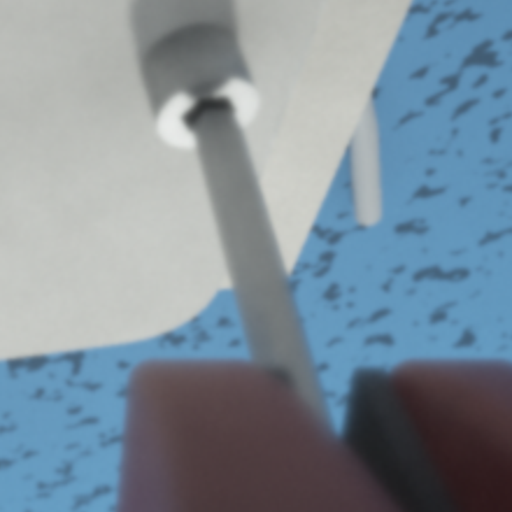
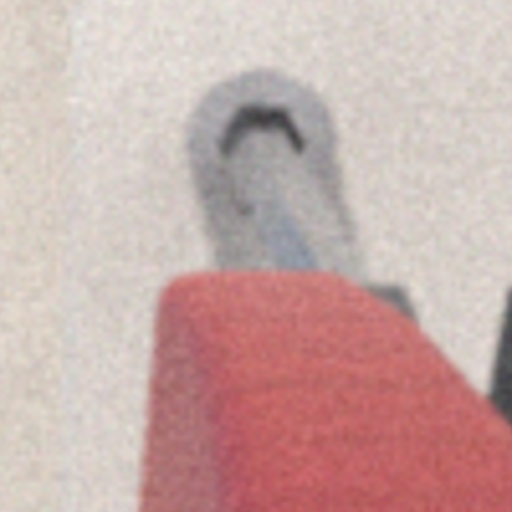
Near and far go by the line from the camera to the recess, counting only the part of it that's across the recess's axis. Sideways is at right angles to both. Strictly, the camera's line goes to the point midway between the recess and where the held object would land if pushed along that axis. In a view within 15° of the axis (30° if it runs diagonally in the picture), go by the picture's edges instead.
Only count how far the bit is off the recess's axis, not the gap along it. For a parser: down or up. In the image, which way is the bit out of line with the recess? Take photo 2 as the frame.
down

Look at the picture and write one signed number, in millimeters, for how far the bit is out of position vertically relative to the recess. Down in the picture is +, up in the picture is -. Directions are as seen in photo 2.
+0.7 mm

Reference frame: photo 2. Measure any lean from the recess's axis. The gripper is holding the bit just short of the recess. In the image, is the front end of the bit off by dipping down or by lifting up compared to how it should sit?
up

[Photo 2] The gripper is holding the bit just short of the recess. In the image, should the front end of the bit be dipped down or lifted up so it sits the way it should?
down

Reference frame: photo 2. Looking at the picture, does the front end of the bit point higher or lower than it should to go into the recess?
higher

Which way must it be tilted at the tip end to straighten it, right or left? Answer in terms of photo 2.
right

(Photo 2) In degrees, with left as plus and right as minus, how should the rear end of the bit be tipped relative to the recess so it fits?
+9°
